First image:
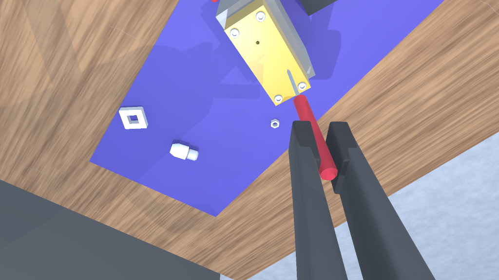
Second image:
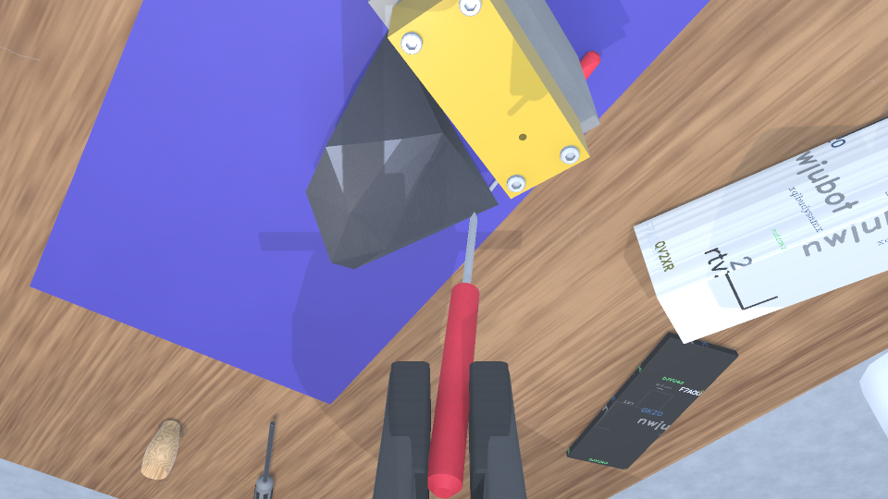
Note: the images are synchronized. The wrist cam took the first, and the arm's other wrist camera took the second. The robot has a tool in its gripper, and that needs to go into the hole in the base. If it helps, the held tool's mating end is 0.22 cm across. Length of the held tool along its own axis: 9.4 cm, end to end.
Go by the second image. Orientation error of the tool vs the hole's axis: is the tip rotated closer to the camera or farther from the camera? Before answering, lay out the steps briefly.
Tip at (474, 212)
50 mm back along its center line: (461, 330)
If it were straight, that would be at (480, 335)
The difference has a component of 6.0 px closer to the camera
At about 2.79 px/mm, that's 6.0 / 2.79 = 2.2 mm
Its tail end leans asin(2.2 / 50) = 3° that way, so its tip points farther from the camera
Answer: farther
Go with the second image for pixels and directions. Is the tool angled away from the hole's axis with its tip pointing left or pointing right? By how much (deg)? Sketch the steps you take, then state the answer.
Tip at (474, 212)
50 mm back along its center line: (461, 330)
If it were straight, that would be at (480, 335)
The difference has a component of 18.1 px left
At about 4.07 px/mm, that's 18.1 / 4.07 = 4.4 mm
Its tail end leans asin(4.4 / 50) = 5° that way, so its tip points right
Answer: right, 5°
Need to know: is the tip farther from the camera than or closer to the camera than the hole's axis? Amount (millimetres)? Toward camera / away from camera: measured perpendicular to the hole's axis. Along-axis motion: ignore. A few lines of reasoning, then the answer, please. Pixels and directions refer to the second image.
The second image: tip at (474, 212), hole at (522, 137)
The first image: tip at (287, 69), hole at (257, 42)
Let g be the gap along the axis, d the offset away from the second image's camera, and s the offset to the right in the second image
s ≈ -18.0 mm
In the second image it looks 19.7 mm out along the axis: 0.52 g + 0.85 d + 0.06 s = 19.7
In the first image it looks 17.4 mm out along the axis: 0.36 g - 0.93 d + 0.03 s = 17.4
Solving: g = 43.8 mm, d = -2.3 mm
Answer: closer, 2.3 mm
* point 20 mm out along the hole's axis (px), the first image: (258, 53)
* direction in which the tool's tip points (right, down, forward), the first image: [-0.10, -0.64, 0.76]
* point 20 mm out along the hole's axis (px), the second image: (527, 168)
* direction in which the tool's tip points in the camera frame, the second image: [0.09, -0.62, 0.78]
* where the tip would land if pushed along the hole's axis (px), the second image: (471, 136)
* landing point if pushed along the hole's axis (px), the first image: (282, 43)
